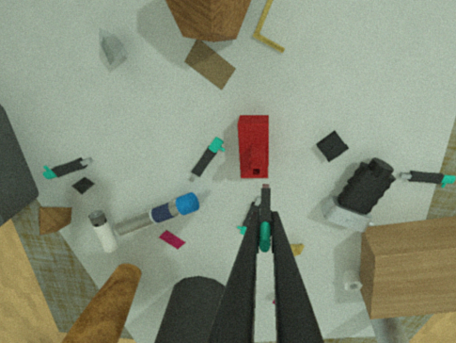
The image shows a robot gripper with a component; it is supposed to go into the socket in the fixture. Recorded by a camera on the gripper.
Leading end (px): (266, 186)
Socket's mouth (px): (256, 171)
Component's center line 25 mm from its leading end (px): (265, 210)
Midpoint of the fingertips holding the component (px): (265, 216)
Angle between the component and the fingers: 5°
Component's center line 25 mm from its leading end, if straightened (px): (265, 210)
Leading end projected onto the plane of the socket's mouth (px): (266, 169)
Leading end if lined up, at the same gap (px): (255, 188)

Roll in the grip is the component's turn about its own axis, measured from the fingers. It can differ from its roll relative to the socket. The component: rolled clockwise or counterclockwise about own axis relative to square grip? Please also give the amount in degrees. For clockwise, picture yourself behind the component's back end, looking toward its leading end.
Hard to tell from this view: probably between 27° clockwise and 16° counterclockwise. A closer look or another angle would help.

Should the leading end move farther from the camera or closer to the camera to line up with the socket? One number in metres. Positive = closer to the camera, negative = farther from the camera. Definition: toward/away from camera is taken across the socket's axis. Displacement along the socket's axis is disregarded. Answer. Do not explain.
-0.0020

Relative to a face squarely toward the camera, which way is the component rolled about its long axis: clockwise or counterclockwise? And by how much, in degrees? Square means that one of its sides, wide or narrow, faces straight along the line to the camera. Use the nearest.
Hard to tell from this view: probably between 7° clockwise and 37° counterclockwise. A closer look or another angle would help.

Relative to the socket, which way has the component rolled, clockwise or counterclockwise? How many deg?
Hard to tell from this view: somewhere between 5° clockwise and 38° counterclockwise. I'd look again from closer, or from another side.
